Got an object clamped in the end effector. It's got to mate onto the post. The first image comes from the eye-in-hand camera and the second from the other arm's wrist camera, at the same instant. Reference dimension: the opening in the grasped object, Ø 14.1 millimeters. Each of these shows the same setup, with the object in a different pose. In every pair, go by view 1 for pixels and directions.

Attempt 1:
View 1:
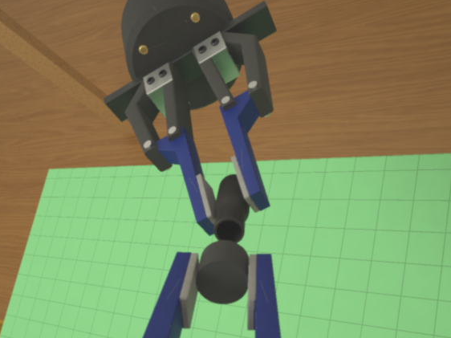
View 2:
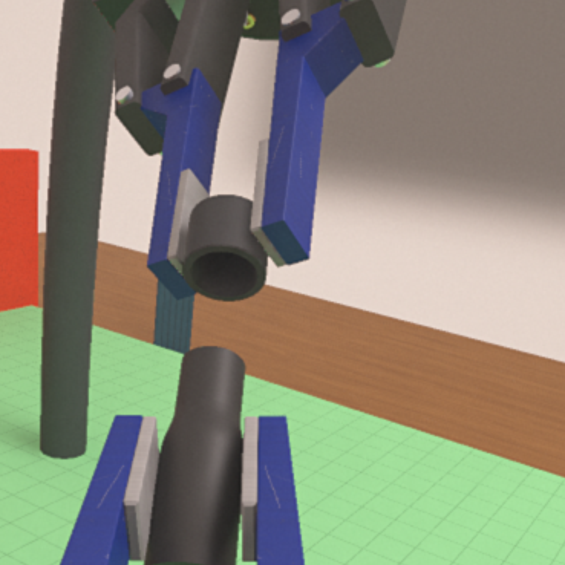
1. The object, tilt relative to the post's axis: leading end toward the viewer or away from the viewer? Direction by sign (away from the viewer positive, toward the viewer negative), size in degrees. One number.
0

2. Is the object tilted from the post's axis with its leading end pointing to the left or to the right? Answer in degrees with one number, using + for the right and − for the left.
0

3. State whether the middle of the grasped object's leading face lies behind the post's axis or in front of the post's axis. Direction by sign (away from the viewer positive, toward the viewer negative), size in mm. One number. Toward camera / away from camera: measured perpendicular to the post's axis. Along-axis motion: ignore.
0.0

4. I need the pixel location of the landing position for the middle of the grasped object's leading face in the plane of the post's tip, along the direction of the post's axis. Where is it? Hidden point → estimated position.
[229, 231]

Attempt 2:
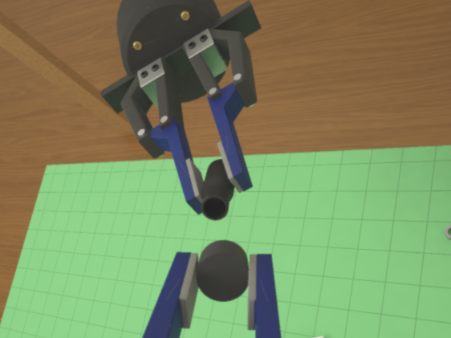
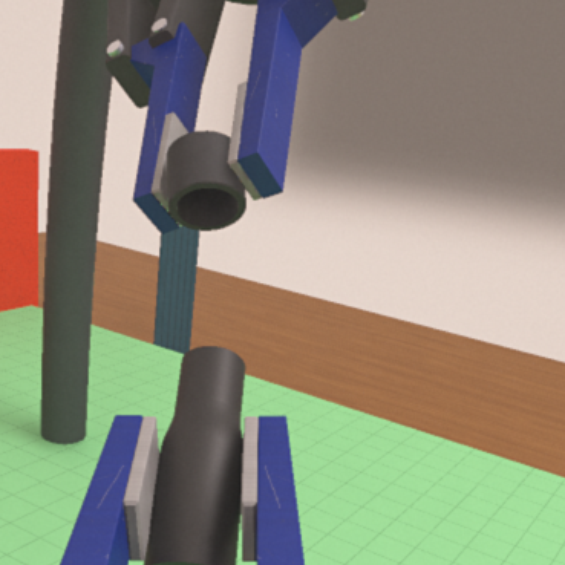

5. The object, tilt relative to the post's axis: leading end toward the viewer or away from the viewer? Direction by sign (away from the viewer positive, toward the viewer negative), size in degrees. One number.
12

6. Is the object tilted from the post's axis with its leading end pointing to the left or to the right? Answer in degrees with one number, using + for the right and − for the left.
-1

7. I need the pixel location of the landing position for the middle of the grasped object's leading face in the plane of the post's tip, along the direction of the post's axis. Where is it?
[230, 209]

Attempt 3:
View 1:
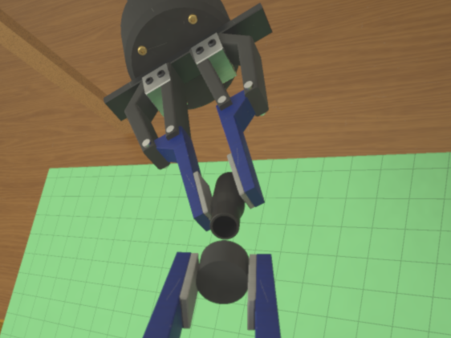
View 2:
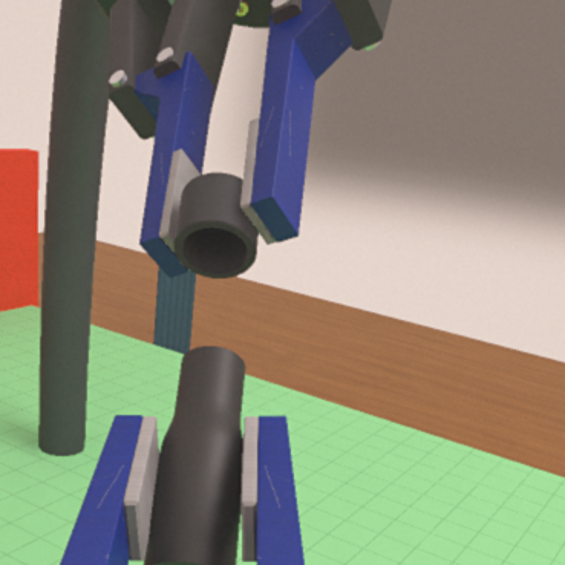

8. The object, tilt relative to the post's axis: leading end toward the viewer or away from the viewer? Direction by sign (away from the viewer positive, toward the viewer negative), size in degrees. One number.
0

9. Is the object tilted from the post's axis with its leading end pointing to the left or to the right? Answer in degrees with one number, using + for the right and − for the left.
0

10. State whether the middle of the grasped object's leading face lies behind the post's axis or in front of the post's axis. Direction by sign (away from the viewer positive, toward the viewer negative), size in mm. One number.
-1.4

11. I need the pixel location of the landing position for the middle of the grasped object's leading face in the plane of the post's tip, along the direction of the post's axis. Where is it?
[229, 224]
